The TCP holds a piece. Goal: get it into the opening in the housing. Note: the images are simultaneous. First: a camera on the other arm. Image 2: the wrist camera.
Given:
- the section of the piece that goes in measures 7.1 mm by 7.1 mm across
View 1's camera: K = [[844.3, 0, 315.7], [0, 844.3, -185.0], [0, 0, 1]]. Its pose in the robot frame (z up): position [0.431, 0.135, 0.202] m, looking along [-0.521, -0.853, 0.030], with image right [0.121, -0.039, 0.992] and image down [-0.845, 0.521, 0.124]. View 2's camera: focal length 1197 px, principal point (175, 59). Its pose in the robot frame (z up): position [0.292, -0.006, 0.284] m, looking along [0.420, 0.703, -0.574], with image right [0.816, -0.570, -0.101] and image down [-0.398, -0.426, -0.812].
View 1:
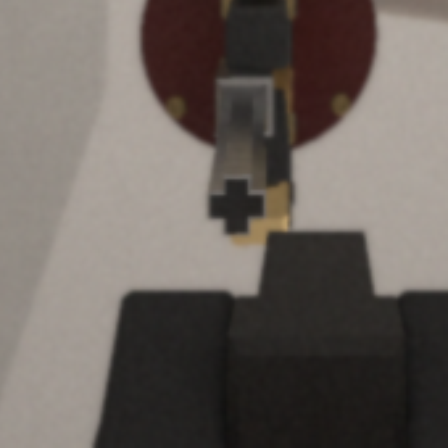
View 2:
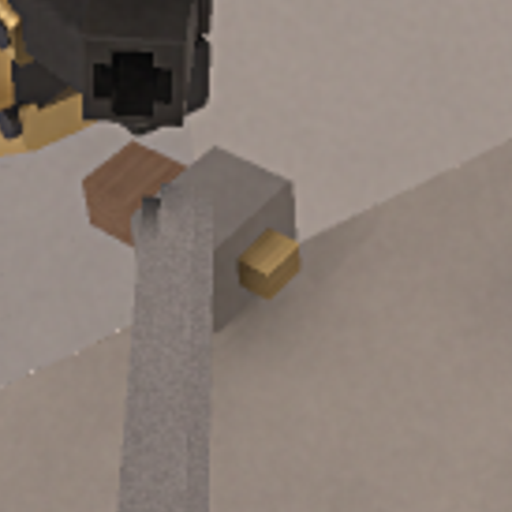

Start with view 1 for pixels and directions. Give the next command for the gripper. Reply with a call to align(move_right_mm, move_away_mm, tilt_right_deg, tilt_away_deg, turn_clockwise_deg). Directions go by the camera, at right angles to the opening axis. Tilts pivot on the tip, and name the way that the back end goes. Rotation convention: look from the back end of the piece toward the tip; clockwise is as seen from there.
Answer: align(10.3, 4.2, 4, 3, 0)
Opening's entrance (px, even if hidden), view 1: (316, 281)
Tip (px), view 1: (236, 206)
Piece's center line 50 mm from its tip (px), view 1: (244, 103)
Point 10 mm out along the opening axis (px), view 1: (316, 248)
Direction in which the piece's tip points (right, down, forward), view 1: [0.07, -0.09, -0.99]
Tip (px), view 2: (177, 207)
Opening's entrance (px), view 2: (132, 83)
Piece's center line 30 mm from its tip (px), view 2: (165, 463)
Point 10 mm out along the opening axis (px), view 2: (119, 142)
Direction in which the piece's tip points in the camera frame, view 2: [0.03, -0.60, 0.80]
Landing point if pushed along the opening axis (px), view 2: (183, 161)
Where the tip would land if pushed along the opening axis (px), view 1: (230, 227)
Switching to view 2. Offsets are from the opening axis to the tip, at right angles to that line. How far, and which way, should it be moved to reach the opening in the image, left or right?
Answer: 6.7 mm left
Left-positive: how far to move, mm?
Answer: 6.7 mm
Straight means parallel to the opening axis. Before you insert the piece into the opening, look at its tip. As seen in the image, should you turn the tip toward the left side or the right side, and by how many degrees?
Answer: The right side, 4 degrees
